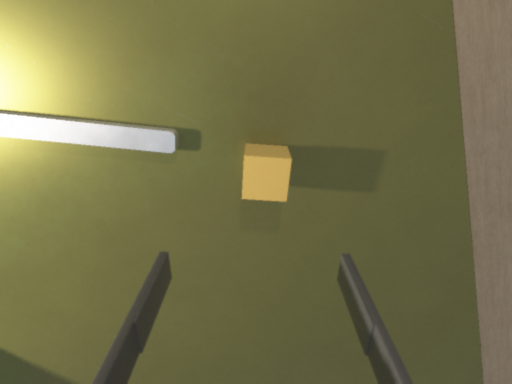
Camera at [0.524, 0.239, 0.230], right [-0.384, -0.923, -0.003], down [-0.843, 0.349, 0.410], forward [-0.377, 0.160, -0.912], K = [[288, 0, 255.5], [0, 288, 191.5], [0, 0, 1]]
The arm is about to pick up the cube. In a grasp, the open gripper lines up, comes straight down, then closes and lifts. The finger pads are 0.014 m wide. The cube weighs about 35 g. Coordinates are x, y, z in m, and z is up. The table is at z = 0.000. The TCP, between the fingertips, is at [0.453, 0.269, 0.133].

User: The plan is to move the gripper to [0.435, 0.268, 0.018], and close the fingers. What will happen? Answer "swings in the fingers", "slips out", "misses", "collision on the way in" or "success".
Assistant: success
